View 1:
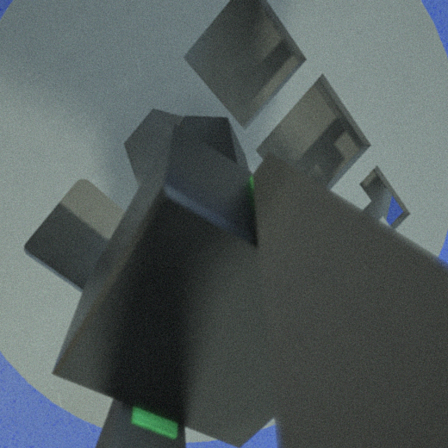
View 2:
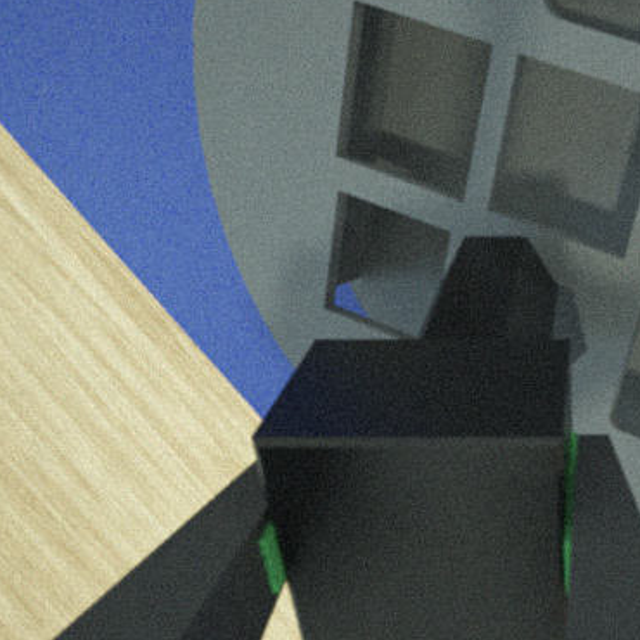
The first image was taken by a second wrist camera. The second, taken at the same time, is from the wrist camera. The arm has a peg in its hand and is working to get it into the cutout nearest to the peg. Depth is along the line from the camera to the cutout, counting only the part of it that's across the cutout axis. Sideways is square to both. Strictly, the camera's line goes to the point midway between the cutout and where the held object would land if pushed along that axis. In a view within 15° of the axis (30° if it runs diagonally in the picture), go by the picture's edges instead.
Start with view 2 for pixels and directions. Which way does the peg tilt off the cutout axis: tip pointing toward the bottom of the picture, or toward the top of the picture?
up

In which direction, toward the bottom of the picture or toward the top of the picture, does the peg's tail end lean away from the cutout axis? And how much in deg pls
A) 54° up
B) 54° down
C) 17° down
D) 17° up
C

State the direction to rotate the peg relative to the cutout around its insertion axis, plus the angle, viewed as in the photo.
clockwise, 14°

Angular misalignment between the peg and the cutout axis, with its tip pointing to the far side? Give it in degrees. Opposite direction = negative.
11

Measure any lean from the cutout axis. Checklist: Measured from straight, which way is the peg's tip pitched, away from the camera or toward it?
The tip is pitched 11° away from the camera.
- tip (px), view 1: (204, 154)
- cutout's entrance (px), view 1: (166, 154)
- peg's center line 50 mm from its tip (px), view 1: (206, 205)
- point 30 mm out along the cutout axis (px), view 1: (186, 162)
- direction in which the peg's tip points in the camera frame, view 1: [0.00, -0.60, 0.80]
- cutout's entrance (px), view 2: (531, 328)
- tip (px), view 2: (498, 286)
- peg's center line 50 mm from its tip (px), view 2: (475, 371)
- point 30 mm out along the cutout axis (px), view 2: (484, 359)
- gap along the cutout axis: 5.3 mm
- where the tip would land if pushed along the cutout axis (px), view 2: (507, 282)
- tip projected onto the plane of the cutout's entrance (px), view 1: (200, 152)

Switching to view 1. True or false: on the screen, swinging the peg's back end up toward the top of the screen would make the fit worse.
False

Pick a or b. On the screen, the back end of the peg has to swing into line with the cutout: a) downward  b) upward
b
